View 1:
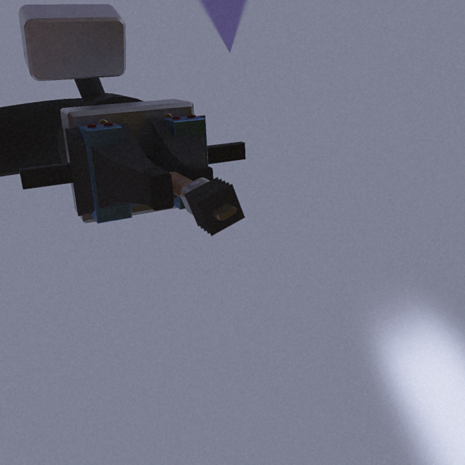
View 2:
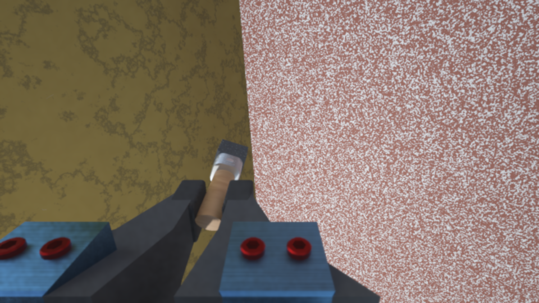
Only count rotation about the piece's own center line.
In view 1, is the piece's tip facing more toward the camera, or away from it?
toward
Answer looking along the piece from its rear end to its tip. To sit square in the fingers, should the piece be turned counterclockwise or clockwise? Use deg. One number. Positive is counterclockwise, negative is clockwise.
19
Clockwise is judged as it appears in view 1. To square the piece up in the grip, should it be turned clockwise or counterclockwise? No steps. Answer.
clockwise
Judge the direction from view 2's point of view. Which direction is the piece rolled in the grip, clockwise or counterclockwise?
clockwise
